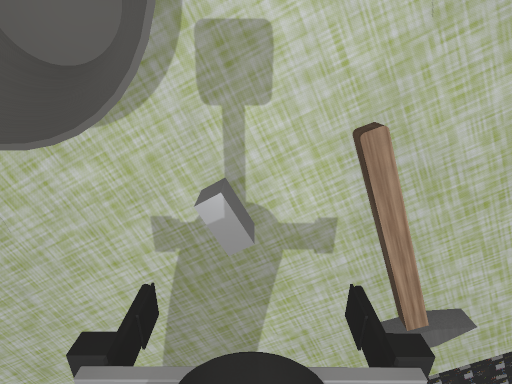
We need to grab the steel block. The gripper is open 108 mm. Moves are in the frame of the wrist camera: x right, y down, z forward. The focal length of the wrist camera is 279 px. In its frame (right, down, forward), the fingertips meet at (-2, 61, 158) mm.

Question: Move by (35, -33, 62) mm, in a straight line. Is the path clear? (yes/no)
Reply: no
